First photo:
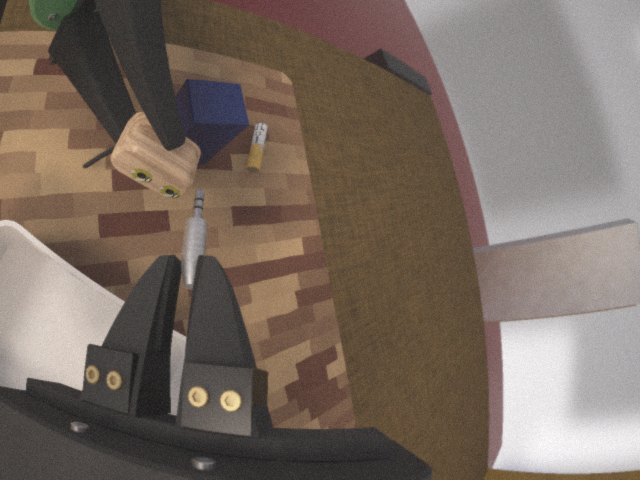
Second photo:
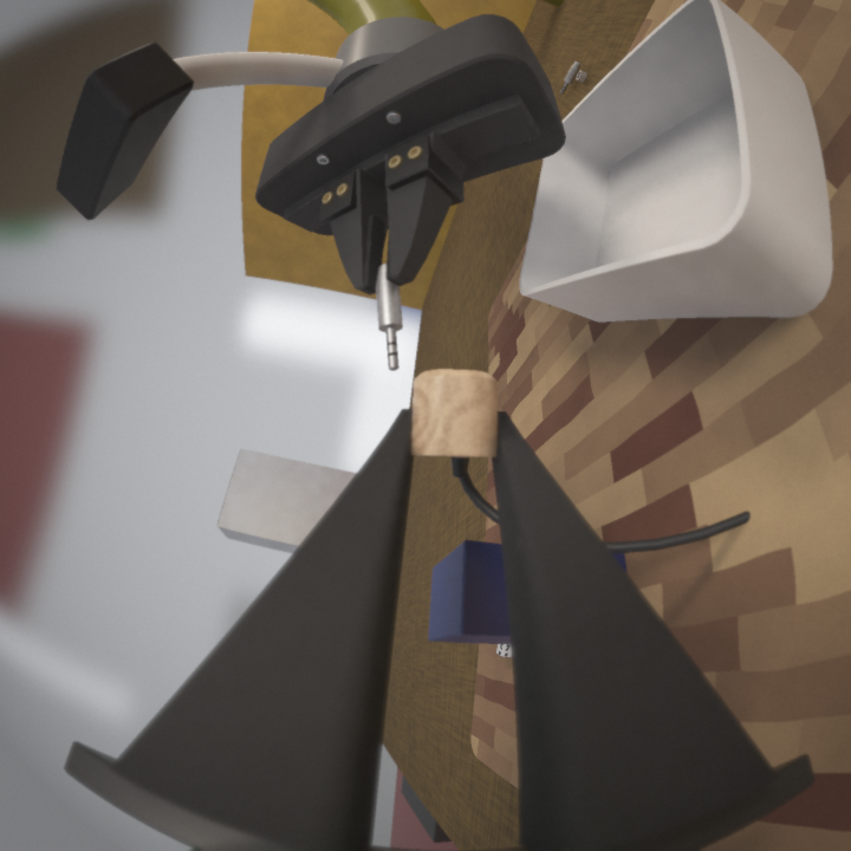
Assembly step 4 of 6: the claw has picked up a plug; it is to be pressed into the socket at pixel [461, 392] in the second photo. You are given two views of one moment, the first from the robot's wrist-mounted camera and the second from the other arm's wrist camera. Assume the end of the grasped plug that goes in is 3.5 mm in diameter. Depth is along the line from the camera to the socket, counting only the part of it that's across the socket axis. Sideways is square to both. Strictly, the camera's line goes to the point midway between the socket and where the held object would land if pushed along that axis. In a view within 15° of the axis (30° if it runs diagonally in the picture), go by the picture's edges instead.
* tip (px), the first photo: [200, 191]
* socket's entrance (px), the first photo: [169, 191]
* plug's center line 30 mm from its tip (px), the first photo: [192, 266]
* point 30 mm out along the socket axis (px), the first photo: [152, 258]
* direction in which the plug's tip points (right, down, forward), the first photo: [-0.12, -0.88, 0.47]
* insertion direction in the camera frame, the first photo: [0.00, -0.90, 0.44]
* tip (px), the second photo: [393, 369]
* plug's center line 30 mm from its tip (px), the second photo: [387, 284]
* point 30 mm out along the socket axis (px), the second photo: [462, 299]
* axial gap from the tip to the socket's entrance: 6.9 mm
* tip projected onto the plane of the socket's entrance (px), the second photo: [392, 391]
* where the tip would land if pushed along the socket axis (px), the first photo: [203, 176]

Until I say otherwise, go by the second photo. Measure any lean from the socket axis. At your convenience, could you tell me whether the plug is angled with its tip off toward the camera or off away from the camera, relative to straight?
Toward

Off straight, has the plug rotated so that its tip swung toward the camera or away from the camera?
Toward the camera

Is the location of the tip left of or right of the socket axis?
left

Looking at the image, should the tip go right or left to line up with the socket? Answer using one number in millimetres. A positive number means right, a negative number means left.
20.8

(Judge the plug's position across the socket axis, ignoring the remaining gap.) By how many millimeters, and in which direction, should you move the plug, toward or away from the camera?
3.3 mm toward the camera

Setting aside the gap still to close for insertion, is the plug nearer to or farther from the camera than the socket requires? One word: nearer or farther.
farther

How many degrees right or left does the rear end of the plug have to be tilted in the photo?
7° right.

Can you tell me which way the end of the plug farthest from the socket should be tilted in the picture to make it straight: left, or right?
Right
